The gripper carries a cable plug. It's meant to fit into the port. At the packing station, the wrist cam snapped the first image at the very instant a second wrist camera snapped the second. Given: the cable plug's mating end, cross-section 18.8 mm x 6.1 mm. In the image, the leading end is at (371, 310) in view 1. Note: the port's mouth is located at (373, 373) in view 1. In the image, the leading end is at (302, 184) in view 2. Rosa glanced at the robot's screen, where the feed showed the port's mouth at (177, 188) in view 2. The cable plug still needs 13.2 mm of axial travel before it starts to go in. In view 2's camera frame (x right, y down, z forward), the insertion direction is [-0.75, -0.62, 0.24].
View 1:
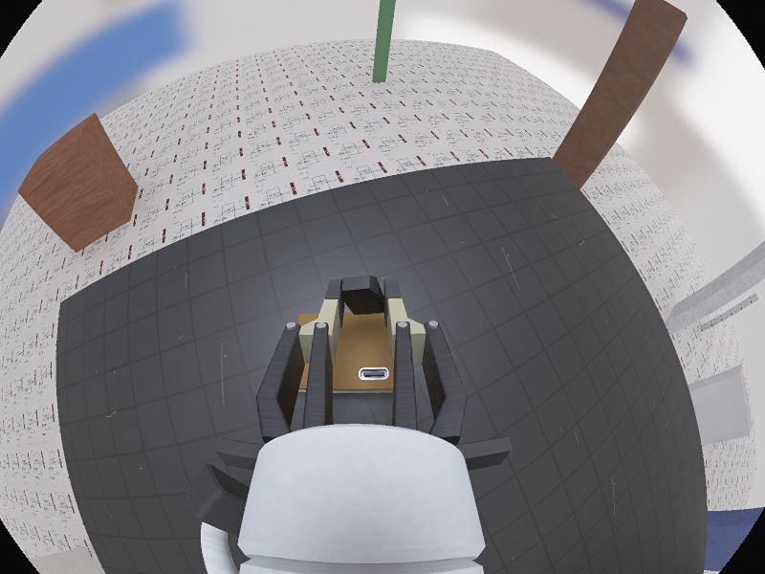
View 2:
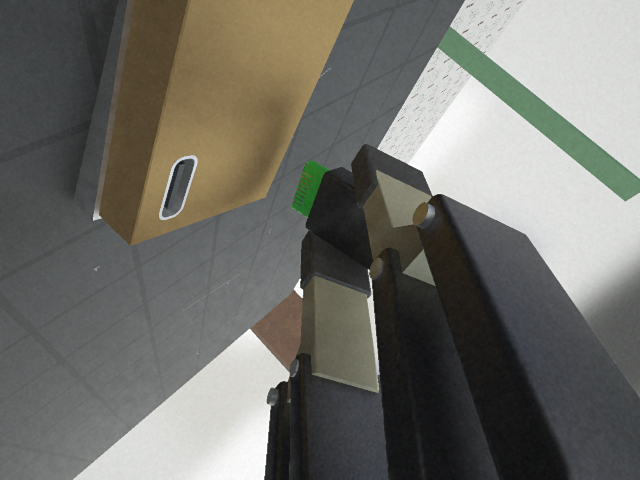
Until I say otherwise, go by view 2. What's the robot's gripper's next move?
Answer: Swing the cable plug's back end 6° down in the image and 6° away from the camera, pivoting on its leading end. Move the cable plug 25.3 mm down in the image and 36.1 mm toward the camera. Then push it straight in.
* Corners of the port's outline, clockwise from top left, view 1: (360, 369), (387, 368), (387, 377), (360, 378)
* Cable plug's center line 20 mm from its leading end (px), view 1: (365, 300)
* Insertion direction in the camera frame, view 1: [0.03, 0.44, 0.90]
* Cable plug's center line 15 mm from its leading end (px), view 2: (336, 205)
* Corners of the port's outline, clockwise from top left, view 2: (176, 160), (196, 157), (179, 213), (159, 219)
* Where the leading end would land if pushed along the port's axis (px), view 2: (275, 163)
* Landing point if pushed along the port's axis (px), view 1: (372, 316)
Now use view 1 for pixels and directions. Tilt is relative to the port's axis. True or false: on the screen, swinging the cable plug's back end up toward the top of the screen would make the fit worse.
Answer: False
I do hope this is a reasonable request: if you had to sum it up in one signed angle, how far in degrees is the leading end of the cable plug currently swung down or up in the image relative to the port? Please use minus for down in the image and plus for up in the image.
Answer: +2°
